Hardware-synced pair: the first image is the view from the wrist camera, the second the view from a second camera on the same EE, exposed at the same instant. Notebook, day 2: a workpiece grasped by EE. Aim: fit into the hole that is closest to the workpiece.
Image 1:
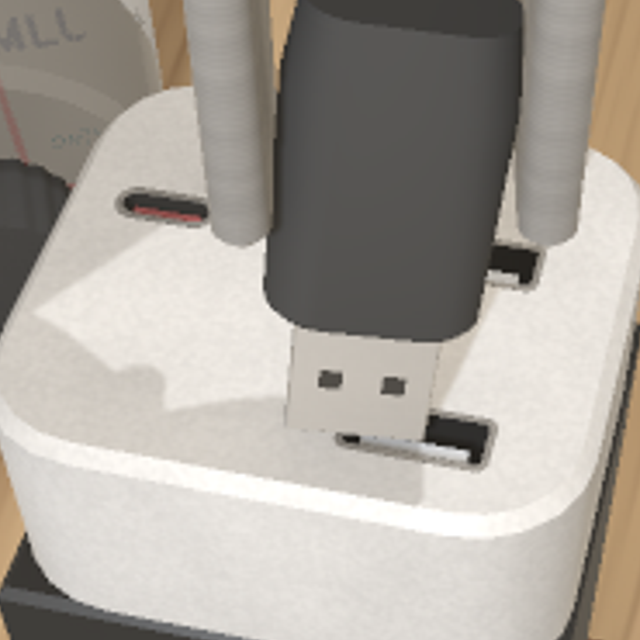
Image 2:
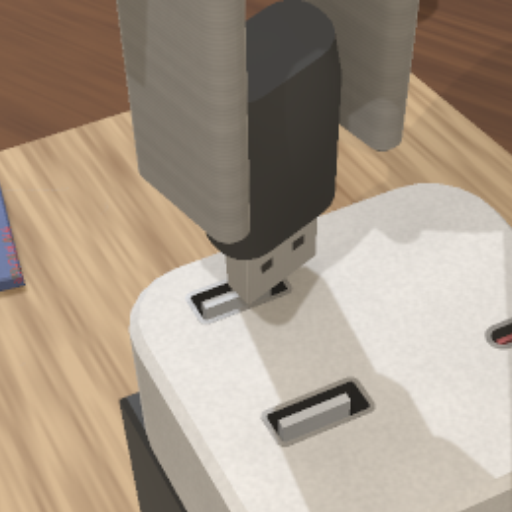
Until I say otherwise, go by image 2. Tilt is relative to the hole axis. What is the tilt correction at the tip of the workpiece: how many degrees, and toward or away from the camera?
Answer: 10° toward the camera
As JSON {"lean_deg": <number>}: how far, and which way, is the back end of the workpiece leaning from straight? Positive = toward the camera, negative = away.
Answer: {"lean_deg": 10}
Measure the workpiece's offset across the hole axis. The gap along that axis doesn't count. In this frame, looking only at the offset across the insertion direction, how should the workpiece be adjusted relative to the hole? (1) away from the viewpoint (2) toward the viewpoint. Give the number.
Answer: 2
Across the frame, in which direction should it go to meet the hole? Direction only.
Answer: left
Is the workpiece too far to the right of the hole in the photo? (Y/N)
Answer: Y
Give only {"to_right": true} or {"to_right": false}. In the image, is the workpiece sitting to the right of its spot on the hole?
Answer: {"to_right": true}
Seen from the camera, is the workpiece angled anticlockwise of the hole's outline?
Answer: Yes
